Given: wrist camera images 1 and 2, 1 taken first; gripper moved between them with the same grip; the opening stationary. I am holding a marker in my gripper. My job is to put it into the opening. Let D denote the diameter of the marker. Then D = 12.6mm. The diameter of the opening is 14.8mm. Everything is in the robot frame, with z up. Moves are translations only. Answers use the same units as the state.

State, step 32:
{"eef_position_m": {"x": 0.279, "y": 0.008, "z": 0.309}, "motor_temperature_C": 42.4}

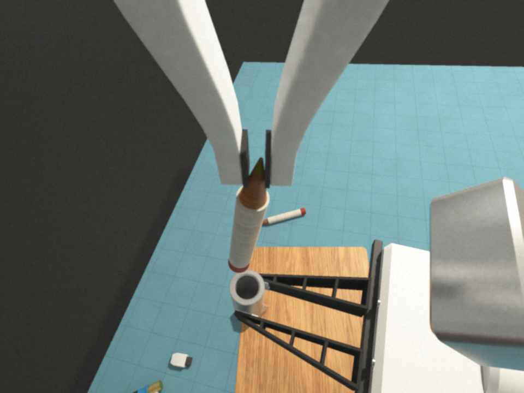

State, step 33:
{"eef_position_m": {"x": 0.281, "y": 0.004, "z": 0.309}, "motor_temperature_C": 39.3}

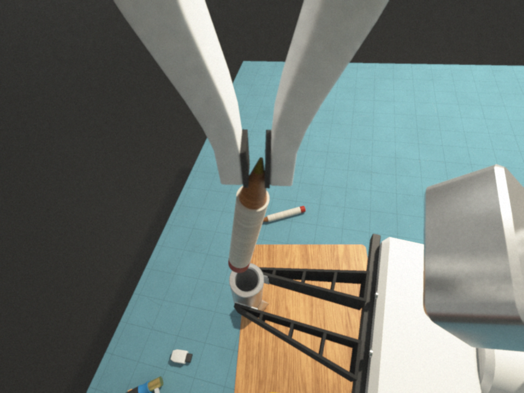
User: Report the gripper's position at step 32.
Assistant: {"x": 0.279, "y": 0.008, "z": 0.309}
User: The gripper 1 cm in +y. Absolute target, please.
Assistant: {"x": 0.281, "y": 0.014, "z": 0.309}
